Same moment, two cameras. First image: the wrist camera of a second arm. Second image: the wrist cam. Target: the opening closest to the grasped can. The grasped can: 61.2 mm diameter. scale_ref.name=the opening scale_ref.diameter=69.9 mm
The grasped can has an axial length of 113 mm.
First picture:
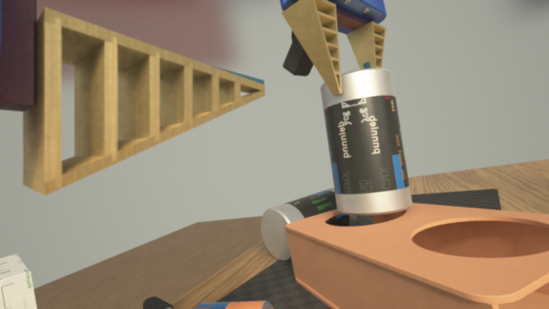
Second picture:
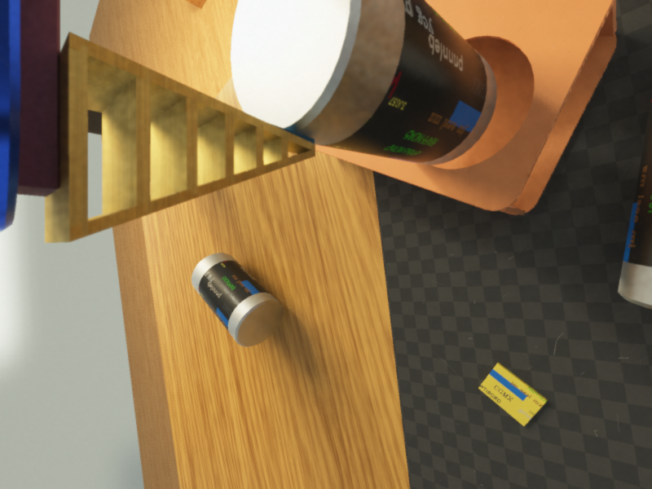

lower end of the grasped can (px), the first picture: (373, 208)
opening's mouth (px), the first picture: (363, 214)
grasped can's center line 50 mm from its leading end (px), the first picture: (365, 151)
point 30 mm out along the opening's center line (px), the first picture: (356, 181)
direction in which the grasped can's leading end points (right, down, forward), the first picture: [0.13, 0.99, -0.05]
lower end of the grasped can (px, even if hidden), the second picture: (438, 109)
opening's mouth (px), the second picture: (460, 105)
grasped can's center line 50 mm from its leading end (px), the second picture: (390, 86)
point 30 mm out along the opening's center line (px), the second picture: (437, 87)
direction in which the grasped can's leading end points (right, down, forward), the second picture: [0.69, -0.10, 0.72]
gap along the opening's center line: 5 mm
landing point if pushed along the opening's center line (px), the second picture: (442, 112)
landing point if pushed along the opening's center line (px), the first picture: (374, 214)
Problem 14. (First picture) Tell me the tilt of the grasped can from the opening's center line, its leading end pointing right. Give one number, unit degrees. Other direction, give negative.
-3
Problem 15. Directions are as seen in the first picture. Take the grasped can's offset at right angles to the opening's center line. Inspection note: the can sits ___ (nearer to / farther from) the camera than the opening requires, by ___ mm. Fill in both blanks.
Nearer to, 4 mm
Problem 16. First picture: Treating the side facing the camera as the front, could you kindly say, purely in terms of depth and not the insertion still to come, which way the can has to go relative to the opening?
Toward the back
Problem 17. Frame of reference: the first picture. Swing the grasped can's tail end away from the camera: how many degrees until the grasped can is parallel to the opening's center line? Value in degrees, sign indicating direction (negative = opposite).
-3
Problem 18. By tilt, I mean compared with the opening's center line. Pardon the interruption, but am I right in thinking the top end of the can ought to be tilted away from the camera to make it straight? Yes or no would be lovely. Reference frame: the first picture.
No
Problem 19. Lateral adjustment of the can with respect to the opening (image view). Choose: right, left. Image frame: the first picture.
Left
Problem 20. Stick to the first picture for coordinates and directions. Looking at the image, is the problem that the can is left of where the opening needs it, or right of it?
It's right of it.
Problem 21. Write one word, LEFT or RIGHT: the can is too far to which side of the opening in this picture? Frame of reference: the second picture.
LEFT
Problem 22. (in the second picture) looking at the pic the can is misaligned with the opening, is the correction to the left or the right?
to the right
